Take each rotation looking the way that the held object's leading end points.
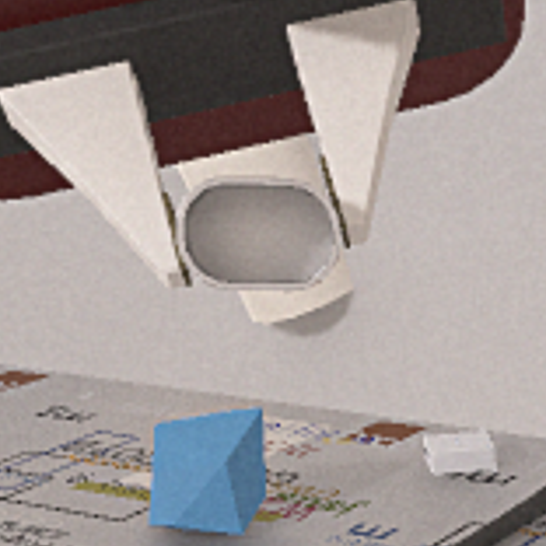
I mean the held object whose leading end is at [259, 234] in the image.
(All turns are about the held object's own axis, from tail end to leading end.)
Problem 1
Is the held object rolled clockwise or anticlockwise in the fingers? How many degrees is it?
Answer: anticlockwise, 14.7°
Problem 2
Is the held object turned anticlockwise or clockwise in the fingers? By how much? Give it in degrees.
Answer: anticlockwise, 14.7°
